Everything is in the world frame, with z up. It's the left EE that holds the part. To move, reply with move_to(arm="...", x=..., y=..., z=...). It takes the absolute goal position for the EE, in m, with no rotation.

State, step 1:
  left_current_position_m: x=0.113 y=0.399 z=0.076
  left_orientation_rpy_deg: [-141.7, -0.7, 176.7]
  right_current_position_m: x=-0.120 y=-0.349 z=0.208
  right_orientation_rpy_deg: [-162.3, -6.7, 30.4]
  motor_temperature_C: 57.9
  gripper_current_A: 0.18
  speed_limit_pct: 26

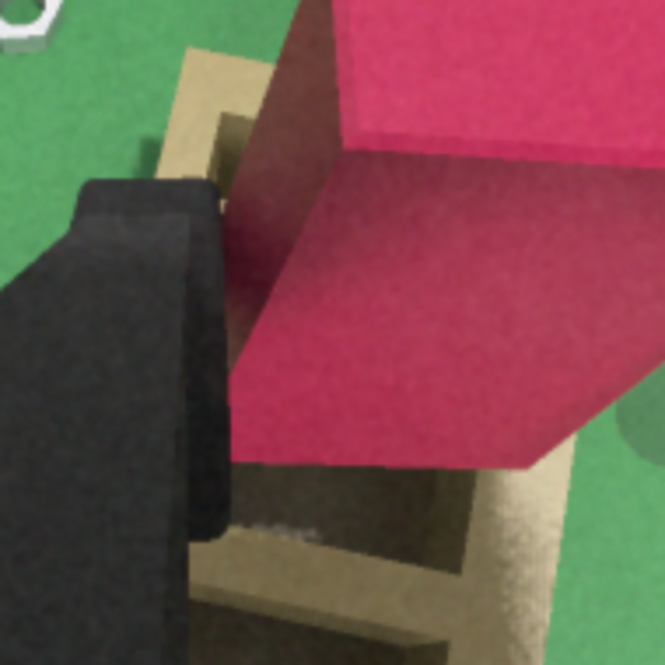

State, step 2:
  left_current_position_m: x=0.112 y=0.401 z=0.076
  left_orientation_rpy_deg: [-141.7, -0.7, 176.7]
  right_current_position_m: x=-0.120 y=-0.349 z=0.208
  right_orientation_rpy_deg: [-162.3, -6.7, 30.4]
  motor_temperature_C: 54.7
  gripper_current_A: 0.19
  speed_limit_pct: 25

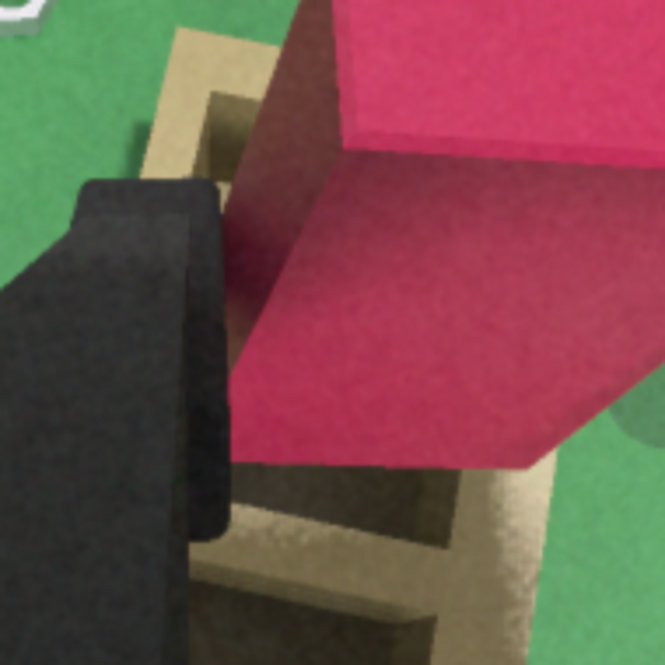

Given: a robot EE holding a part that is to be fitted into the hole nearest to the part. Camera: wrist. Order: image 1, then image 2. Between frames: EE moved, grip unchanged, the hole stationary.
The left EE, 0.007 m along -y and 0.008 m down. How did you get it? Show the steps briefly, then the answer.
Now at x=0.112 y=0.401 z=0.076
Move by x=0.000 y=-0.007 z=-0.008
x: 0.112 + 0.000 = 0.112
y: 0.401 - 0.007 = 0.394
z: 0.076 - 0.008 = 0.068
Answer: move_to(arm="left", x=0.112, y=0.394, z=0.068)
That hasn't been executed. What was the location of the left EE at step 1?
x=0.113 y=0.399 z=0.076
